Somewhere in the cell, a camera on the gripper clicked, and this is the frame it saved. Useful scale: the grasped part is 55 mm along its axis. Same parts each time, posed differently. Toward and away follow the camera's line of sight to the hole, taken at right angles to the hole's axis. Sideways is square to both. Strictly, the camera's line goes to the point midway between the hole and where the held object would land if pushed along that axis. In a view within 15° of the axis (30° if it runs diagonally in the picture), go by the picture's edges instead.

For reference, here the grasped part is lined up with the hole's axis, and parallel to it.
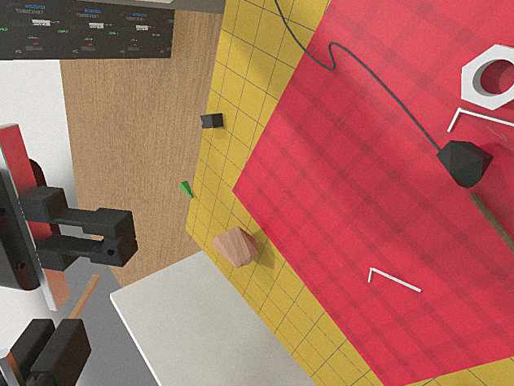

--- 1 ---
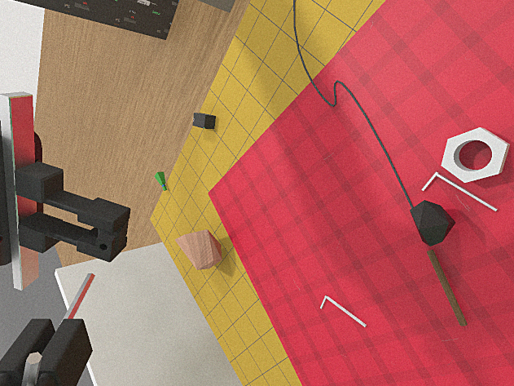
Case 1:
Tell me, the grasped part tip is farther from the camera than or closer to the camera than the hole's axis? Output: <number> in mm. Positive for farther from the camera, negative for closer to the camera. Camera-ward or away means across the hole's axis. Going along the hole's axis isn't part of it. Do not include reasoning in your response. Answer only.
2.7
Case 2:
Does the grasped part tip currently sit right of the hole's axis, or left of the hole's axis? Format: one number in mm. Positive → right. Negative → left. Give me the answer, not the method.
2.0
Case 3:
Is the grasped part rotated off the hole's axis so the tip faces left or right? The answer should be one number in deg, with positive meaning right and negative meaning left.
-2
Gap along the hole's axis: 16.6 mm
